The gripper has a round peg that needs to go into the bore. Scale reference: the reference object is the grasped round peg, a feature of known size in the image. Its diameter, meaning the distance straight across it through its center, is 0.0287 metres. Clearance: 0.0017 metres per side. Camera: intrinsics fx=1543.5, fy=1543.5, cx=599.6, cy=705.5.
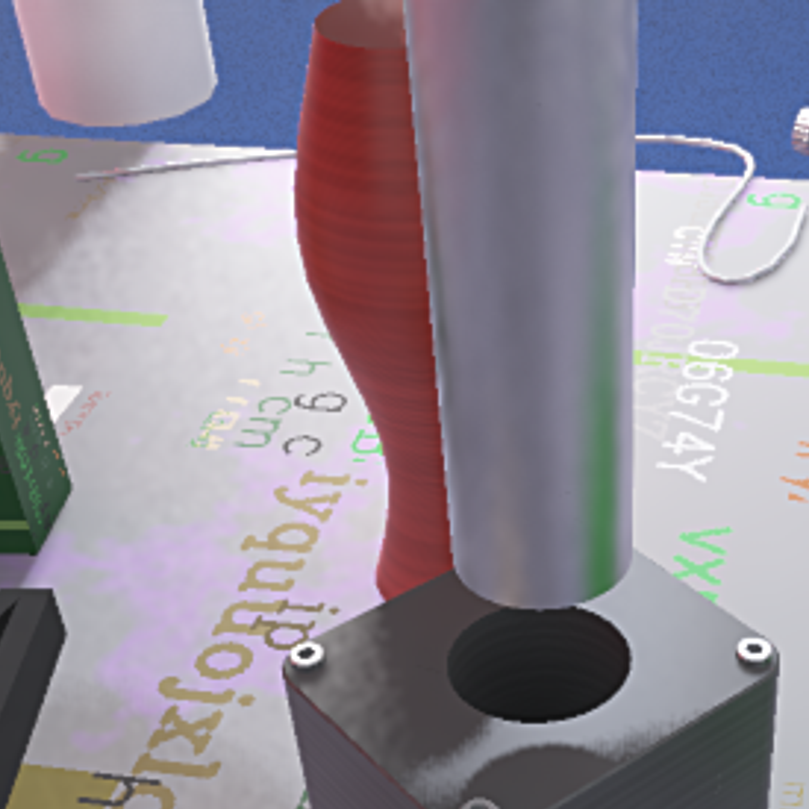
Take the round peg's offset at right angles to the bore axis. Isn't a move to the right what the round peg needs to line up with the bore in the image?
No
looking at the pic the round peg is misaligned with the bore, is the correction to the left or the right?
to the left
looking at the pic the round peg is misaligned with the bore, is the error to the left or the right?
to the right
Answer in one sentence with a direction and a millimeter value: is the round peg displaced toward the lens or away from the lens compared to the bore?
It is displaced 4 mm toward the lens.
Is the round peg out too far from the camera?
No
